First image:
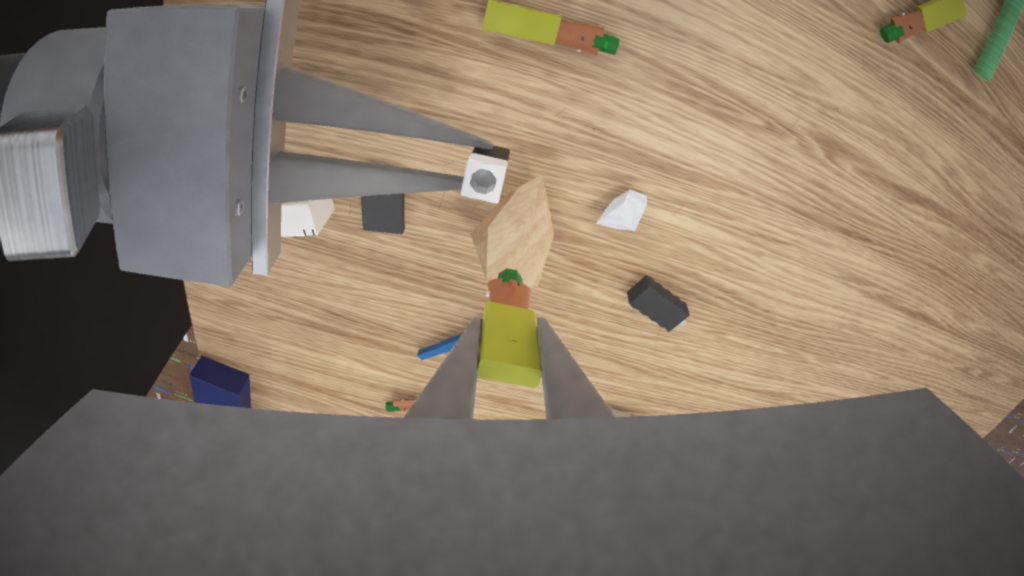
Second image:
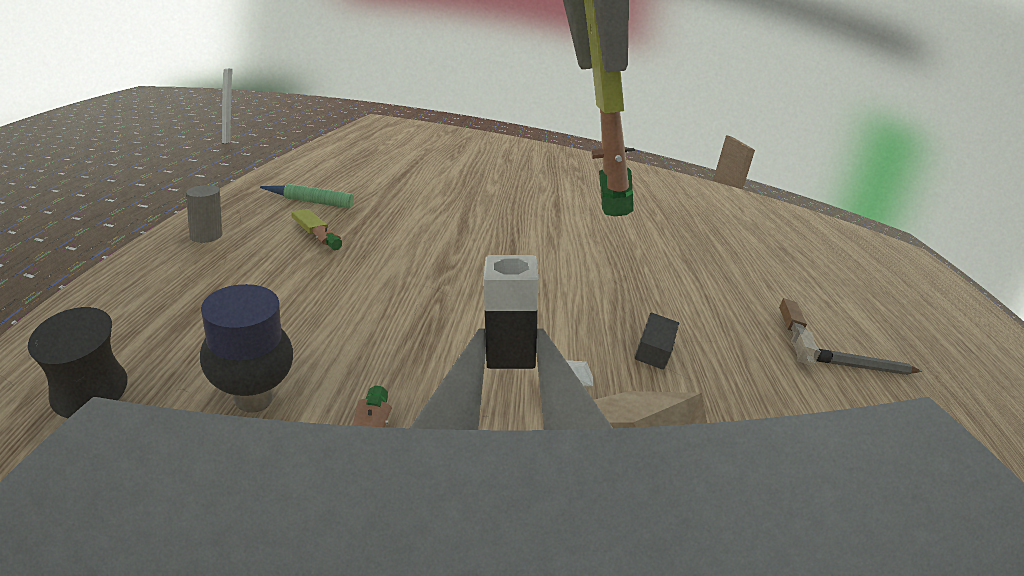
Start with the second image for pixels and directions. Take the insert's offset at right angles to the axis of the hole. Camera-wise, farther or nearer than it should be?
Farther

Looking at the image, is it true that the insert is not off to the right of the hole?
No

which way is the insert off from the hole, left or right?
right

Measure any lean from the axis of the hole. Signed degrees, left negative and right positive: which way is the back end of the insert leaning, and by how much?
-8°

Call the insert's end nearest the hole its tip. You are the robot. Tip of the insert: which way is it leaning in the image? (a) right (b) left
a

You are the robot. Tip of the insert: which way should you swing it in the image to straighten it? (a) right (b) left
b
